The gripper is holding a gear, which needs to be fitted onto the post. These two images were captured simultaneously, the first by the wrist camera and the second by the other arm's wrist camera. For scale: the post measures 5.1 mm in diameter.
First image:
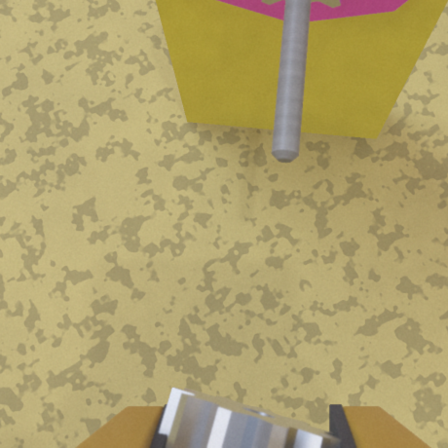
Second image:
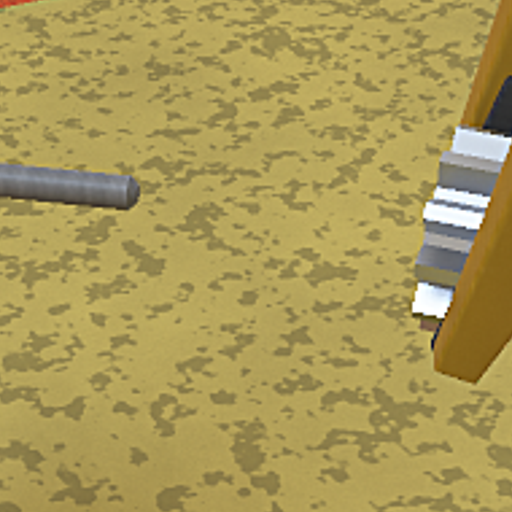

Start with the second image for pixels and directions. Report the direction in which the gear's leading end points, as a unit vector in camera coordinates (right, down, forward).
[-0.90, -0.21, 0.38]

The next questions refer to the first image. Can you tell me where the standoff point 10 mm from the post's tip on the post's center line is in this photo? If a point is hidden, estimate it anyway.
[279, 213]

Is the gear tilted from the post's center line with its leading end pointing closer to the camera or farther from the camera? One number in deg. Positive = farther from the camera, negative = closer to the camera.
-1

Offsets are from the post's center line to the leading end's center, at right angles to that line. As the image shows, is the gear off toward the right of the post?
No

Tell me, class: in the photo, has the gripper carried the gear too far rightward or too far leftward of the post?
It has carried it too far leftward.

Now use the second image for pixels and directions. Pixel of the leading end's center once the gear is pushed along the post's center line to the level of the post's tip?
[137, 196]

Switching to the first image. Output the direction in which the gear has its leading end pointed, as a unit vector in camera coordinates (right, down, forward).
[0.27, -0.92, 0.29]

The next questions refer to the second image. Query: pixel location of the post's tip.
[138, 194]

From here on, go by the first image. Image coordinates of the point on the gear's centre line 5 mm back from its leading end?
[250, 445]

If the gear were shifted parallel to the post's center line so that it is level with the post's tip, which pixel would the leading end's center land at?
[280, 160]

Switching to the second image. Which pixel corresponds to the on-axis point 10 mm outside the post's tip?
[206, 200]

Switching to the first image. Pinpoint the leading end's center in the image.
[258, 412]

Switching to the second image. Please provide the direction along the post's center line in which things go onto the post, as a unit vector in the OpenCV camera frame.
[-0.96, -0.11, 0.25]

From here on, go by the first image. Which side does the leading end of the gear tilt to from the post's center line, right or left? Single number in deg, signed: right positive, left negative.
10

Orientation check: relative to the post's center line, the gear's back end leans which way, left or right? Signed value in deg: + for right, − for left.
-10

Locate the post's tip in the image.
[284, 160]

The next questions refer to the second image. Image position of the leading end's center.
[442, 226]

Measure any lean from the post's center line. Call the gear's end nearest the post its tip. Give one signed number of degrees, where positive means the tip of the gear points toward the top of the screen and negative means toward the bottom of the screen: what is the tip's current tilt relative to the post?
6

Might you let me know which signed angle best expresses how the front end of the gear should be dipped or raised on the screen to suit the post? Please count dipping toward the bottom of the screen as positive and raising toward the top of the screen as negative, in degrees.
+6°
